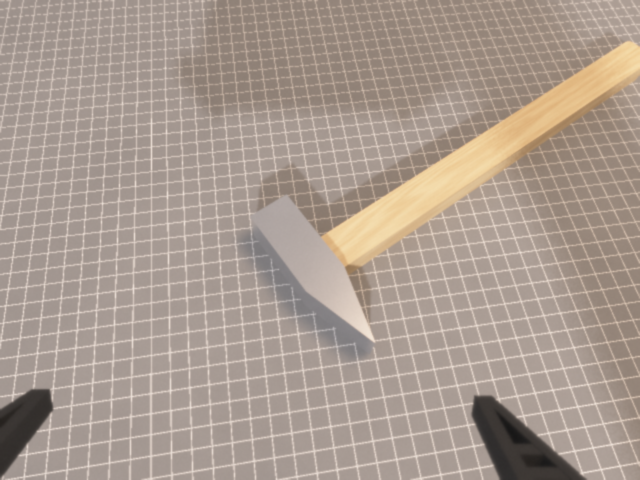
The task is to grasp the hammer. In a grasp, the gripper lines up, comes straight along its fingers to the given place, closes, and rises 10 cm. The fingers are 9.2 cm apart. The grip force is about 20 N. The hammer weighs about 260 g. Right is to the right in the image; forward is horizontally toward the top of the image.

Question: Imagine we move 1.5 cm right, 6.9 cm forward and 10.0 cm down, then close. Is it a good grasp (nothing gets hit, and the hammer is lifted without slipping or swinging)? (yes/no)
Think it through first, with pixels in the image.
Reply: Open fingertips: (223, 274) and (417, 278)
Their height above the table: 0.8 cm
Way in: clear.
The fingers overlap it by 2.1 cm from their tips.
Width at the pads: 3.3 cm
Once gripped, the pads press on it about 5° from head-on.
Weight: about 260 g
Center of mass: (342, 243)
The pads can hold that.
Answer: yes

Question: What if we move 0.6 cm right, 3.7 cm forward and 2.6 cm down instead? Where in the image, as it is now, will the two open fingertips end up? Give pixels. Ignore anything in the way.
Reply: (143, 280) and (448, 286)

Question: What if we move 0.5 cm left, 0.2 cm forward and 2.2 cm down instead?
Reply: (77, 404) and (428, 408)
